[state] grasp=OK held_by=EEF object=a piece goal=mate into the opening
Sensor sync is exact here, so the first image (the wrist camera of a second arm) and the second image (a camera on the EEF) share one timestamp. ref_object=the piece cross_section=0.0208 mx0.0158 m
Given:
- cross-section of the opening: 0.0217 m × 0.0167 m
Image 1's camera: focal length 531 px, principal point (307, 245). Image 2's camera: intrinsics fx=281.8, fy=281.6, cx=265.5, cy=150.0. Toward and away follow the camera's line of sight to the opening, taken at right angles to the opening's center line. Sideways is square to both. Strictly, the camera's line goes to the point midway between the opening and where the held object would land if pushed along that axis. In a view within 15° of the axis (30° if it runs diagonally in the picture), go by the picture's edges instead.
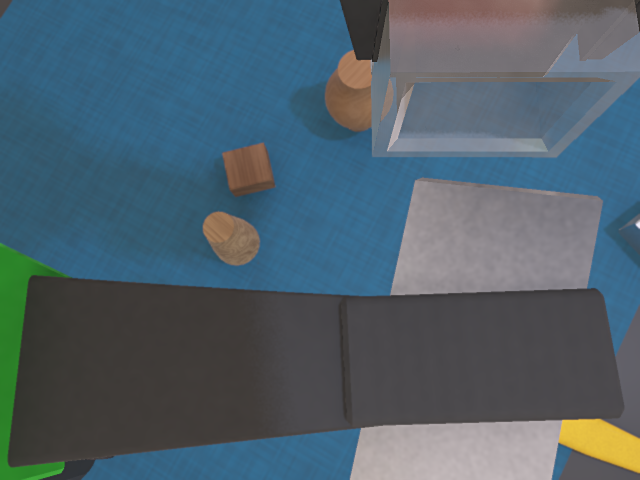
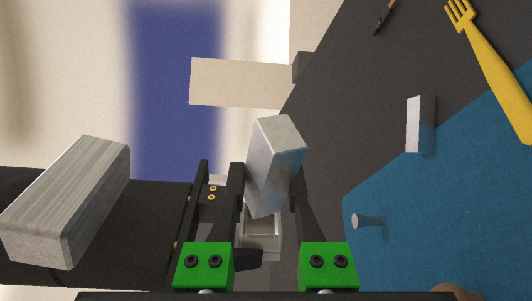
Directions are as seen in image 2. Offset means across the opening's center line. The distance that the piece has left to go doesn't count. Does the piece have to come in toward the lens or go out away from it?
in
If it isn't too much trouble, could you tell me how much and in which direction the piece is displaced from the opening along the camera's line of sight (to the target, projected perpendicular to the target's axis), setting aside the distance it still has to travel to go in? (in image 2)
2 mm away from the camera
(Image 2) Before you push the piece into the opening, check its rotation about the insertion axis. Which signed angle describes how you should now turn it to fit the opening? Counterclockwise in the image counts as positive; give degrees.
-24°
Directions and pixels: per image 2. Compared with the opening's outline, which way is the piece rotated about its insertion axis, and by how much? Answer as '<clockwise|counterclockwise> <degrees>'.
counterclockwise 24
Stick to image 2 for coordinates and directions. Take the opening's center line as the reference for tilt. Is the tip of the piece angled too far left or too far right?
Too far left
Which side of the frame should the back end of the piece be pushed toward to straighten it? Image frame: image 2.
Left
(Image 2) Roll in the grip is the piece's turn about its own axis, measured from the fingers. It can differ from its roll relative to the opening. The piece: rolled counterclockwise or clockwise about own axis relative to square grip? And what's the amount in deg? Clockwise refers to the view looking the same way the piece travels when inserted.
counterclockwise, 22°
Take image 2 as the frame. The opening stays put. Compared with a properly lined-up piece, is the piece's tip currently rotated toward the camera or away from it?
The tip is rotated 13° away from the camera.
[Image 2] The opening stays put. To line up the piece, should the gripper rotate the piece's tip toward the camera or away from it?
Rotate the tip 13° toward the camera.
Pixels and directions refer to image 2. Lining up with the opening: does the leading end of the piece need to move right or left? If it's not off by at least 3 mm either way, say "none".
none
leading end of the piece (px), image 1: (509, 202)
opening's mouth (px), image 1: (486, 121)
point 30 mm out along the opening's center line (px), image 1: (502, 344)
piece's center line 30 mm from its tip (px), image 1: (462, 434)
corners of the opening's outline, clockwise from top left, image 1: (416, 88), (597, 88), (542, 147), (398, 147)
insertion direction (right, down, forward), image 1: [0.01, -0.97, 0.25]
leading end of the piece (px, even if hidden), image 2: (259, 200)
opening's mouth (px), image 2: (260, 216)
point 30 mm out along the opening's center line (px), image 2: (261, 179)
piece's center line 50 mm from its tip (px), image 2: (277, 142)
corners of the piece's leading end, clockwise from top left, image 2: (241, 189), (264, 183), (277, 212), (253, 219)
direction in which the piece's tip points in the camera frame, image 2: [-0.18, 0.63, 0.75]
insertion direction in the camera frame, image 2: [-0.03, 0.80, 0.60]
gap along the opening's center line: 12 mm
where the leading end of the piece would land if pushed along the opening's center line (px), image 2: (259, 214)
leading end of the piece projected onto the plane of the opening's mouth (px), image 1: (502, 118)
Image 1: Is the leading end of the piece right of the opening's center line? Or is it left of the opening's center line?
right
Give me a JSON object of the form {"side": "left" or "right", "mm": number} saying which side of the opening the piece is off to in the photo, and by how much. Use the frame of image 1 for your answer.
{"side": "right", "mm": 2}
